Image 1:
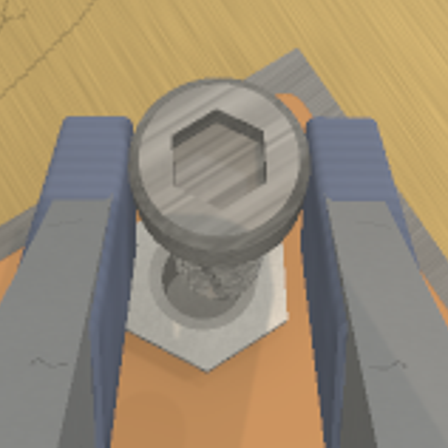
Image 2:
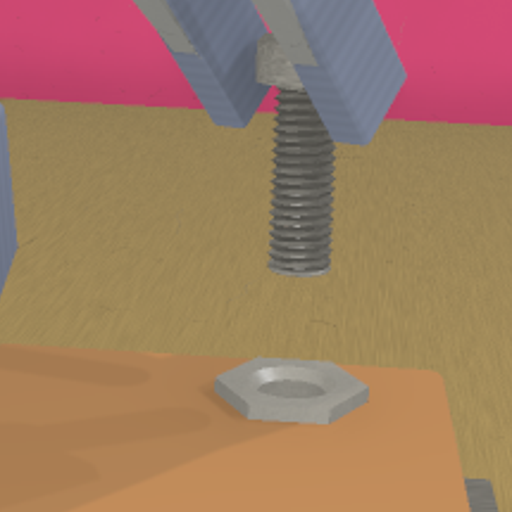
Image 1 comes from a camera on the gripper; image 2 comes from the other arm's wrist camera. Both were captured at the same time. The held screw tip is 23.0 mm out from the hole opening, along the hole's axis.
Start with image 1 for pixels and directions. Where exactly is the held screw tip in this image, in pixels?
x=218, y=258
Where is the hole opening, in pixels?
x=202, y=276
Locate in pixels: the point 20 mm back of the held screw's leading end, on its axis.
x=218, y=219
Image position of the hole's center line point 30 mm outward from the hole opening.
x=205, y=230
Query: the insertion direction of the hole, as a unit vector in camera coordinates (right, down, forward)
[-0.01, 0.27, 0.96]
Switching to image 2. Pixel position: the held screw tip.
x=299, y=269
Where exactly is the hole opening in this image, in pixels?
x=291, y=381
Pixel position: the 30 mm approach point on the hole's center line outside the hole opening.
x=299, y=229
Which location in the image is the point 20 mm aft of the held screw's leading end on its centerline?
x=303, y=162
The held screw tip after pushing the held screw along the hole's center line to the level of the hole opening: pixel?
x=293, y=387
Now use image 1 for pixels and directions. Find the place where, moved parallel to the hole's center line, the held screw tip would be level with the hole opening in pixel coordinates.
x=214, y=290
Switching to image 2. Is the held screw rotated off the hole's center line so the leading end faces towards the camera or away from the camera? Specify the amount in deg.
2° towards
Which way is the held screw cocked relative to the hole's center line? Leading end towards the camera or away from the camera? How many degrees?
2° towards
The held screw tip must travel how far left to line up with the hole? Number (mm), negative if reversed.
0
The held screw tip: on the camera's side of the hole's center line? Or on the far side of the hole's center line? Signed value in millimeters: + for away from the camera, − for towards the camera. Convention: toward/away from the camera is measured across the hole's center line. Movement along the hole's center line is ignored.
-3
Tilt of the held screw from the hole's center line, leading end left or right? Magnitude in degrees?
0°
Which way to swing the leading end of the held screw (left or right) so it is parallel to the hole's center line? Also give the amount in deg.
0°
